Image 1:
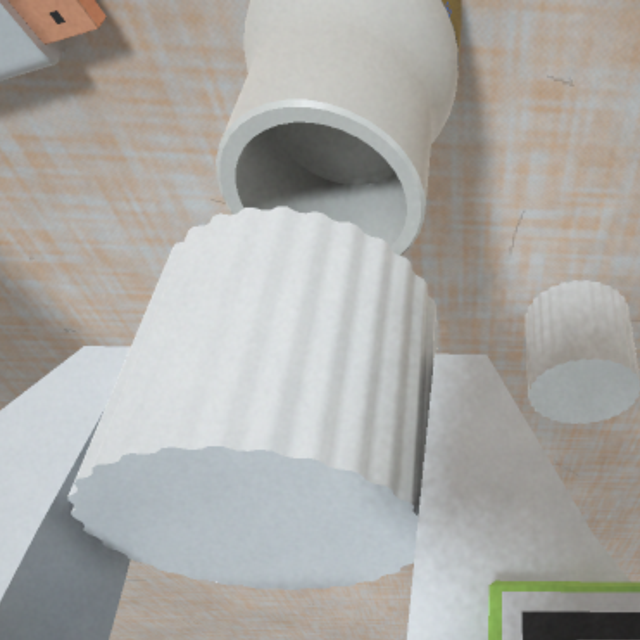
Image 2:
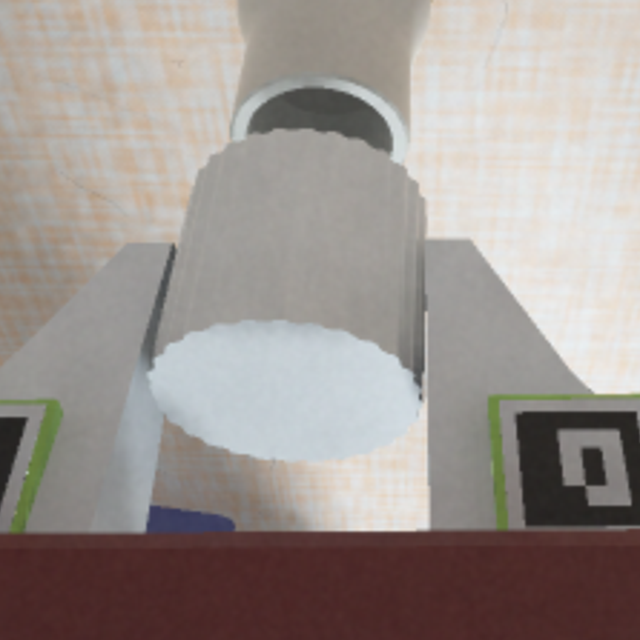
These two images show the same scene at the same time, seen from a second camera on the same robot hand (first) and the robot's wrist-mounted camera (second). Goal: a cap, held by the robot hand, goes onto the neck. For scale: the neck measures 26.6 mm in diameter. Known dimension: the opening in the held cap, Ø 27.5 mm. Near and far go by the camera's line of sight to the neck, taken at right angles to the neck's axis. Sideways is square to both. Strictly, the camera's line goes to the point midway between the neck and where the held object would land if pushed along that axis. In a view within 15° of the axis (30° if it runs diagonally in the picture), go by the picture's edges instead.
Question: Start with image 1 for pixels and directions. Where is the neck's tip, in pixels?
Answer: [323, 200]
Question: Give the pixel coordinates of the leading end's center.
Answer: [307, 317]
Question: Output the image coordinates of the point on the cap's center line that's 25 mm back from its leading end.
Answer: [268, 503]
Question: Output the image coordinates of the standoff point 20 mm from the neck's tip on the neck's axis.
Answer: [297, 314]
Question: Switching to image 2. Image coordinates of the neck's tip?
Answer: [319, 143]
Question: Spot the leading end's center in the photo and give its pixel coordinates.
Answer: [309, 211]
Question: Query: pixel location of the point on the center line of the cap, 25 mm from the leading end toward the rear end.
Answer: [288, 373]
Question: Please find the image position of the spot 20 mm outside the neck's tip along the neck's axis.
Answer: [308, 245]
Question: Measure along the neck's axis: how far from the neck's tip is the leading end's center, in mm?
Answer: 17.1 mm
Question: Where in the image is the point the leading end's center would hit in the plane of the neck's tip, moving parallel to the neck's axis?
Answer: [318, 125]
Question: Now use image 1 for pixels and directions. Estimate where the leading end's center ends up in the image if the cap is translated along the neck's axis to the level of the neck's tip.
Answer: [328, 223]
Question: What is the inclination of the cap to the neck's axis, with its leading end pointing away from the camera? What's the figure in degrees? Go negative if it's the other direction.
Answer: 2
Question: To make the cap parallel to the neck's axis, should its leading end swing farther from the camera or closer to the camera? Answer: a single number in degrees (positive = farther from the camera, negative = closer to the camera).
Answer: -2
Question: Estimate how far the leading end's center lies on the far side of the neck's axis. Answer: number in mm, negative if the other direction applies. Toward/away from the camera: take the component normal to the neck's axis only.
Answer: 3.5
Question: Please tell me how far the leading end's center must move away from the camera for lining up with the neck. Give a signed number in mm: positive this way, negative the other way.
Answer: -3.5
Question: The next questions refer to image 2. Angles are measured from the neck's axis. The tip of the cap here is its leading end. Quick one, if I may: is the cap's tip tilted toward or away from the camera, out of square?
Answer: Toward
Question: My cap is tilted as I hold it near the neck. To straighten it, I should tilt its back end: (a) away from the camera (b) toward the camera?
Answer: b
